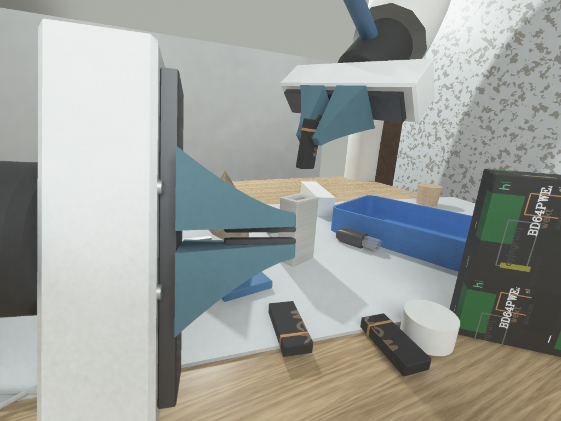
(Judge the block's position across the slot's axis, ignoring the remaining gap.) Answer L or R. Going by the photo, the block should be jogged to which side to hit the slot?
L
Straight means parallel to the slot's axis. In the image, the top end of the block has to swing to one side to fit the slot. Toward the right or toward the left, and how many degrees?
Toward the left, 6°
